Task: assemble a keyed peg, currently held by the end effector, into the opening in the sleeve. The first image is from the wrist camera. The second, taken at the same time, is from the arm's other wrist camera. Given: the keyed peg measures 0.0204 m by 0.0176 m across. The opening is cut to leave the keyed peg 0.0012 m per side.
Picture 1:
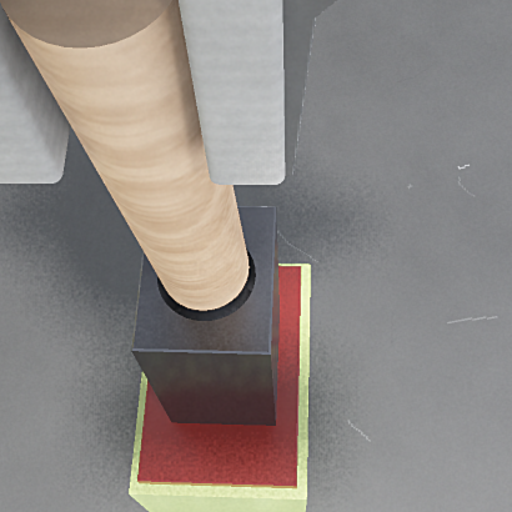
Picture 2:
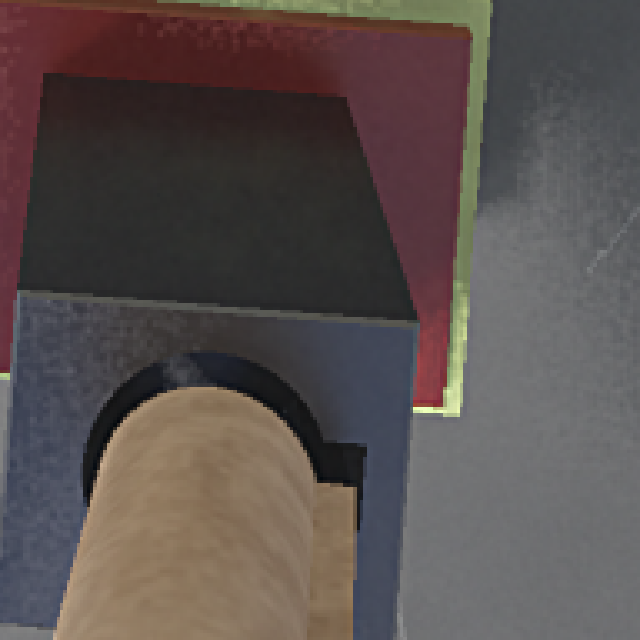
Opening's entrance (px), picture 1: (206, 275)
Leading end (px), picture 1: (204, 267)
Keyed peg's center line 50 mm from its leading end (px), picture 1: (161, 154)
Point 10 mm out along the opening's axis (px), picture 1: (201, 253)
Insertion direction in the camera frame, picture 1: [0.02, 0.42, 0.91]
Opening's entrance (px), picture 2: (205, 475)
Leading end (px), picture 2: (207, 498)
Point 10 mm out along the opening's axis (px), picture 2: (210, 540)
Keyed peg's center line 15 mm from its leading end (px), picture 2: (190, 598)
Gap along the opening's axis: 3.6 mm
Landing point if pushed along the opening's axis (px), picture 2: (205, 475)
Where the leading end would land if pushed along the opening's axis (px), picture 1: (206, 275)

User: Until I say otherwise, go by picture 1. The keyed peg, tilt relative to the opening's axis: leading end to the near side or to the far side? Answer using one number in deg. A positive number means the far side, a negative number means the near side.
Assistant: +6

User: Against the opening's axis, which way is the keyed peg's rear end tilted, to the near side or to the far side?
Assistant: Near side

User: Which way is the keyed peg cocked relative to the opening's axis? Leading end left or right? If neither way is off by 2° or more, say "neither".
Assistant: Right

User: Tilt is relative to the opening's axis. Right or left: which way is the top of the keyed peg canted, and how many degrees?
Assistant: Left, 3 degrees
